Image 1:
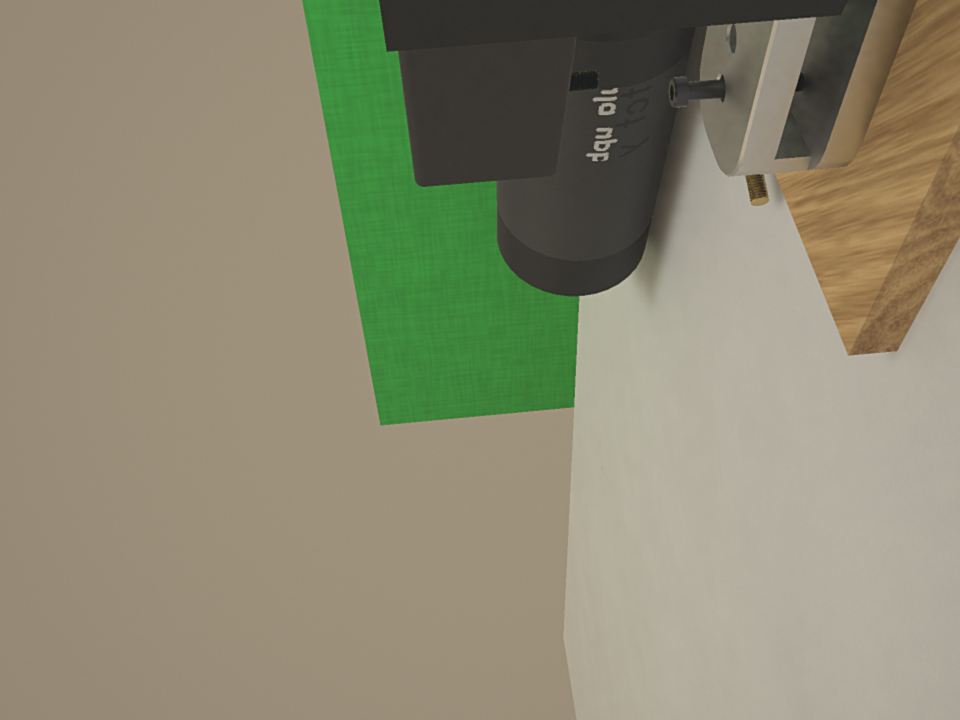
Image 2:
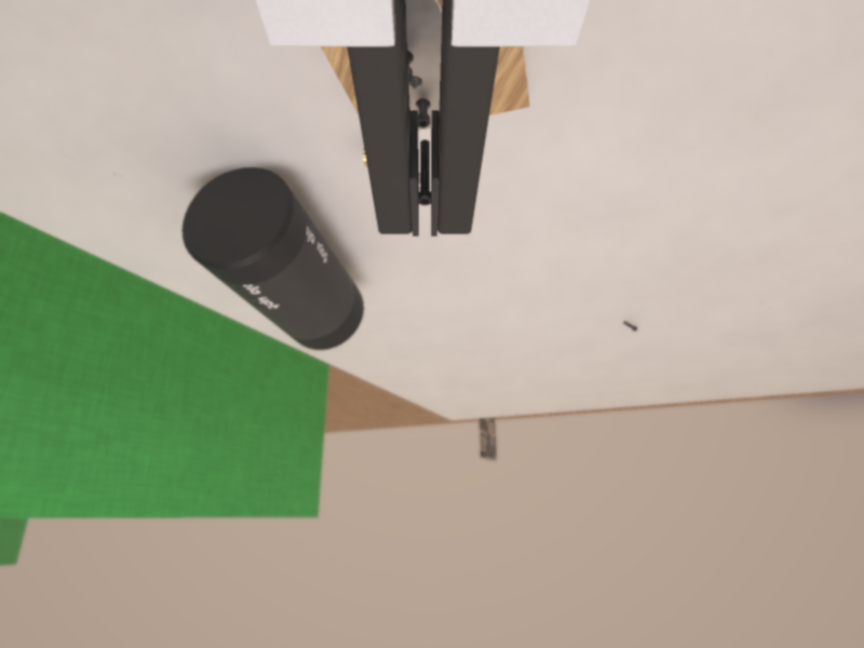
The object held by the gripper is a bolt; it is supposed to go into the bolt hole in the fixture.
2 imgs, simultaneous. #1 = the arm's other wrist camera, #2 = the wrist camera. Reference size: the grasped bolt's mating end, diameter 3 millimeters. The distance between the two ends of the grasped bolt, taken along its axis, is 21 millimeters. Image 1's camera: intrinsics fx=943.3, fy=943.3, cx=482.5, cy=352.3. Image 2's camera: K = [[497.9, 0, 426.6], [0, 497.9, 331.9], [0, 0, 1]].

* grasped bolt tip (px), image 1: [597, 79]
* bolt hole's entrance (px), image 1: [731, 39]
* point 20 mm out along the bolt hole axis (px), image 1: [599, 49]
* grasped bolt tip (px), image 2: [424, 142]
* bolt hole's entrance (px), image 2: [414, 82]
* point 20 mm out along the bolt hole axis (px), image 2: [414, 134]
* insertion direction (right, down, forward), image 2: [0.00, -0.94, 0.35]
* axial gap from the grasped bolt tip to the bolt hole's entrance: 20.4 mm
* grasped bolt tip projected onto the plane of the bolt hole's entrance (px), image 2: [425, 90]
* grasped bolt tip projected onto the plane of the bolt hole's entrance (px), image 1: [730, 69]

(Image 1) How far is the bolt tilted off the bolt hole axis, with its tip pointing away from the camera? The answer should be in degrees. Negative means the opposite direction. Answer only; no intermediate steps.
0

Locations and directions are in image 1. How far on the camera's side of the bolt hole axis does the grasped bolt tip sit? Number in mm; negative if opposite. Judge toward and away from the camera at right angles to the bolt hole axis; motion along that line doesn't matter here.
-0.5

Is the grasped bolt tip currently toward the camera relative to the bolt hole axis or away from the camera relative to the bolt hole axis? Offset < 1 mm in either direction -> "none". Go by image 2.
away

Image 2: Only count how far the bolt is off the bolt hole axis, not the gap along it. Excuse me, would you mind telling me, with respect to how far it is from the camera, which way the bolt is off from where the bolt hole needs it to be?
Too far from the camera

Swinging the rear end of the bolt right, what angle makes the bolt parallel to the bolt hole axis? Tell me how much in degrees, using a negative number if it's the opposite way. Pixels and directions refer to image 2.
0
